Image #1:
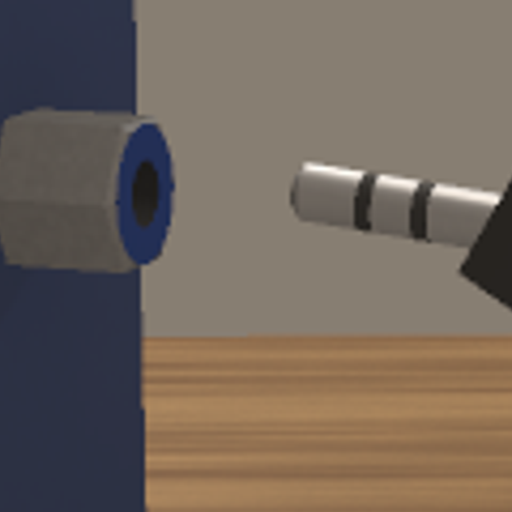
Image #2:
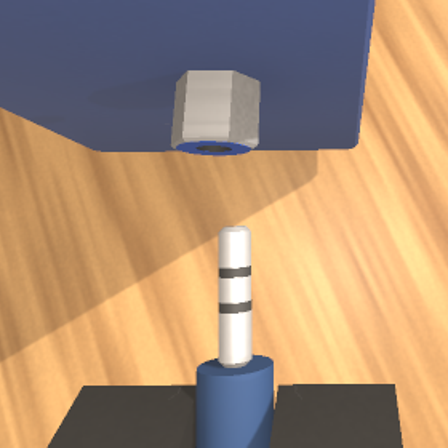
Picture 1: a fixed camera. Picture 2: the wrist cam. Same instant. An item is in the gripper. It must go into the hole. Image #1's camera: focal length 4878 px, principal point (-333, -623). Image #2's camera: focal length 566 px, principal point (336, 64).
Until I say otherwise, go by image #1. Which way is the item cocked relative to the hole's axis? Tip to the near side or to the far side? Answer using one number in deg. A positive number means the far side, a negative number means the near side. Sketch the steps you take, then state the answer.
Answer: If it were straight, the item would be seen about 68° from end-on
It's seen about 71° from end-on
Its back end leans 71 - 68 = 3° to the far side, so its tip points to the near side
Final answer: -3
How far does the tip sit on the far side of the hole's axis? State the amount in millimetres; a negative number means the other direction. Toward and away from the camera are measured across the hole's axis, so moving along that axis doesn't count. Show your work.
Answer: Image #1: tip at (297, 190), hole at (145, 194)
Image #2: tip at (234, 226), hole at (214, 148)
Let g be the gap along the axis, d the offset away from image #1's camera, and s the offset downward in image #1
s ≈ -0.8 mm
In image #1 it looks 9.2 mm out along the axis: 0.92 g + 0.4 d = 9.2
In image #2 it looks 2.8 mm across the axis (right is positive): 1.0 d + 0.06 s = 2.8
Solving: g = 8.8 mm, d = 2.8 mm
Final answer: 2.8
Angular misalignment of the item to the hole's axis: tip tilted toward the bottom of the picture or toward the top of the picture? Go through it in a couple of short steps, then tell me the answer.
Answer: Tip at (297, 190)
10 mm back along its center line: (456, 216)
If it were straight, that would be at (454, 200)
The difference has a component of 16.1 px toward the bottom of the picture
At about 16.97 px/mm, that's 16.1 / 16.97 = 0.9 mm
Its back end leans asin(0.9 / 10) = 5° that way, so its tip points toward the top of the picture
Final answer: Up
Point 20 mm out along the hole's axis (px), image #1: (456, 213)
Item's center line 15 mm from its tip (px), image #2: (235, 375)
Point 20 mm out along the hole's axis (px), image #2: (201, 337)
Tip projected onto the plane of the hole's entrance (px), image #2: (238, 147)
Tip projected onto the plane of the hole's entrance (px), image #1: (164, 182)
